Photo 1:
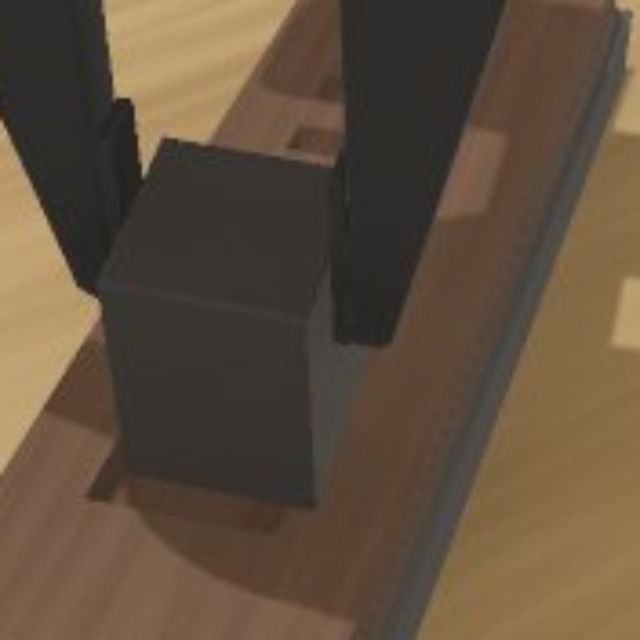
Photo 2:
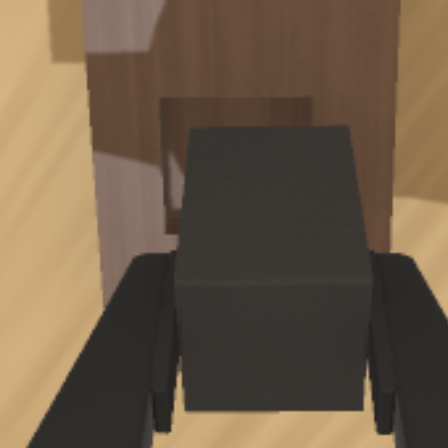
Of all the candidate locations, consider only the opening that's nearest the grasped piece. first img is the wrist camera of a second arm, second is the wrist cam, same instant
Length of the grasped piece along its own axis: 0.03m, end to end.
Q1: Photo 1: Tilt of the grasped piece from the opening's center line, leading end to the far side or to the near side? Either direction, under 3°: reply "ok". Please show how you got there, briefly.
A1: Leading end at (249,421)
20 mm back along its center line: (237,292)
If it were straight, that would be at (248,263)
The difference has a component of 24.5 px to the near side
At about 5.46 px/mm, that's 24.5 / 5.46 = 4.5 mm
Its rear end leans asin(4.5 / 20) = 13° that way, so its leading end points to the far side
Answer: Far side
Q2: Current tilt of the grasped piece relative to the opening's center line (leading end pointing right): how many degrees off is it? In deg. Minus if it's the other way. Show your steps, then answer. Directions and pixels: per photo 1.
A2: Leading end at (249,421)
20 mm back along its center line: (237,292)
If it were straight, that would be at (248,263)
The difference has a component of 11.5 px left
At about 9.83 px/mm, that's 11.5 / 9.83 = 1.2 mm
Its rear end leans asin(1.2 / 20) = 3° that way, so its leading end points right
Answer: 3
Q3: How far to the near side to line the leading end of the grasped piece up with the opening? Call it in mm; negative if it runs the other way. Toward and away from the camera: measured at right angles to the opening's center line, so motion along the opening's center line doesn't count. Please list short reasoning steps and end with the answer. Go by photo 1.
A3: Photo 1: leading end at (249,421), opening at (208,458)
Photo 2: leading end at (269,187), opening at (236,167)
Let g be the gap along the axis, d the offset away from photo 1's camera, and s the offset to the right in photo 1
s ≈ 4.5 mm
In photo 1 it looks 3.9 mm out along the axis: 0.79 g + 0.61 d - 0.01 s = 3.9
In photo 2 it looks 2.3 mm out along the axis: 0.4 g - 0.84 d - 0.36 s = 2.3
Solving: g = 6.3 mm, d = -1.7 mm
Answer: -1.7
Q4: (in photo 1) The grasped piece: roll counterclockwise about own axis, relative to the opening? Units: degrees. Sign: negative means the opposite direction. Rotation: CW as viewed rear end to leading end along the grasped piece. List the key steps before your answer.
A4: Across its leading end, its midline runs from (161,404) to (337,439)
Matched to the opening, that would run from (161,404) to (337,439)
So it's rolled about 0°
Answer: 0
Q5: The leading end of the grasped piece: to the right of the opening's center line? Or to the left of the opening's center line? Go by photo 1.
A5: Right
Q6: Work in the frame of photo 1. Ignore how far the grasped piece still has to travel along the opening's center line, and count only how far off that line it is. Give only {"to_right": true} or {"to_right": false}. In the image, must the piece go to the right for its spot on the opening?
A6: {"to_right": false}
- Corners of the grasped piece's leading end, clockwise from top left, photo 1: (188,337), (361,371), (313,509), (133,473)
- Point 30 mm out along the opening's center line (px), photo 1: (204,222)
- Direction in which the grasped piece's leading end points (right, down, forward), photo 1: [0.02, 0.53, 0.85]
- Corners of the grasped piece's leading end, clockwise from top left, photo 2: (193,128), (344,126), (339,241), (200,242)
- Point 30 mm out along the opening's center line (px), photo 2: (227,272)
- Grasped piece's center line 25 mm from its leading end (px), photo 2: (272,321)
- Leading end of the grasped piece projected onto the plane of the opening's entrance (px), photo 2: (269,169)
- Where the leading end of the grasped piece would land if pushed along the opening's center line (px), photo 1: (249,467)
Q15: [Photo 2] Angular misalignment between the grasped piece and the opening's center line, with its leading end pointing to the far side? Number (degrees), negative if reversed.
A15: -13
